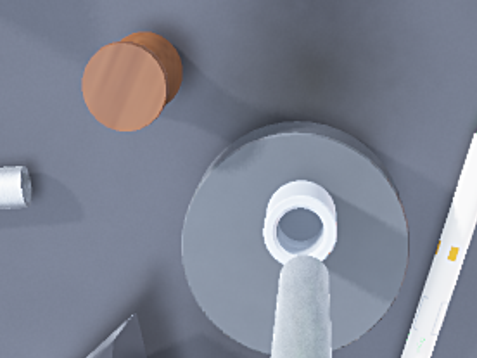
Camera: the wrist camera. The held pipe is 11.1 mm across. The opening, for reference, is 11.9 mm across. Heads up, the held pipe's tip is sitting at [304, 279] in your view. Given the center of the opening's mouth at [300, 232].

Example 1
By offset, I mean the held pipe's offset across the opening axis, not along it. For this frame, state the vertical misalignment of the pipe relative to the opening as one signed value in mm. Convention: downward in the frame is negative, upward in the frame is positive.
-4.6 mm

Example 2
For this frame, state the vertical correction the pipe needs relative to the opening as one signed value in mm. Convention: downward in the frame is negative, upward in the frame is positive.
+4.6 mm
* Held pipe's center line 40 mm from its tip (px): [302, 337]
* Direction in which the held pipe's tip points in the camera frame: [0.07, -0.42, 0.91]

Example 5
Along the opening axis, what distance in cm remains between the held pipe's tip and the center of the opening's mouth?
Can't tell exactly from nearly end-on: probably 0.90 to 3.80 cm. A side view would settle it.
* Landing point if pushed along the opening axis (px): [305, 251]
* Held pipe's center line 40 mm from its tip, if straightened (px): [302, 336]
